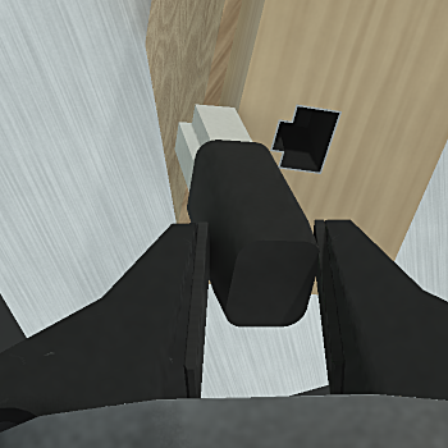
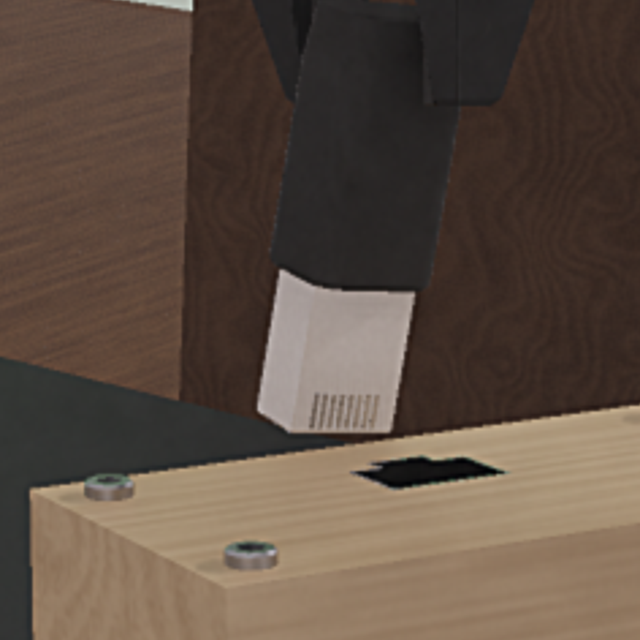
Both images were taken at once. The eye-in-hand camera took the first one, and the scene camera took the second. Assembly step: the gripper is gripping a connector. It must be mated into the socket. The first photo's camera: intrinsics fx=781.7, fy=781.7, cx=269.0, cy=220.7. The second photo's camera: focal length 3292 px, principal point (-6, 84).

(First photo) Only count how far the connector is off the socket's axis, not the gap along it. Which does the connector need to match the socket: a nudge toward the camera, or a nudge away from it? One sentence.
It needs a nudge away from the camera.
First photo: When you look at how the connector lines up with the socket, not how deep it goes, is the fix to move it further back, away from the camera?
Yes
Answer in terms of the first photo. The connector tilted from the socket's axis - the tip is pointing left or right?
left
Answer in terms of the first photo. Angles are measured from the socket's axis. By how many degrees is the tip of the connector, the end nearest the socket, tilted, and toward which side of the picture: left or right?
9° to the left
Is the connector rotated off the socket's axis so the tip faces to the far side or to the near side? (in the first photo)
far side
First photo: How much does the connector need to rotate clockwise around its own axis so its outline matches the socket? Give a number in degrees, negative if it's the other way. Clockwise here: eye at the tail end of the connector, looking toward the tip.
1
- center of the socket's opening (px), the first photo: (309, 140)
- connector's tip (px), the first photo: (209, 137)
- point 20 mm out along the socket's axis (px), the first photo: (328, 211)
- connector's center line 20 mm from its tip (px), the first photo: (235, 198)
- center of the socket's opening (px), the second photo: (429, 473)
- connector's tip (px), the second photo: (323, 422)
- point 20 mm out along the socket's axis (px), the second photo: (428, 263)
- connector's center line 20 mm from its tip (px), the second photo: (356, 226)
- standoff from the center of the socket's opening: 0.0015 m
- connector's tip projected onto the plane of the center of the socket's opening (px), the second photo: (323, 437)
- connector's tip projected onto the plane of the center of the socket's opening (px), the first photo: (208, 132)
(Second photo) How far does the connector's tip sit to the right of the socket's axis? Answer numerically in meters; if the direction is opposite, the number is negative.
-0.0102
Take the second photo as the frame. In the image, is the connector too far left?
Yes
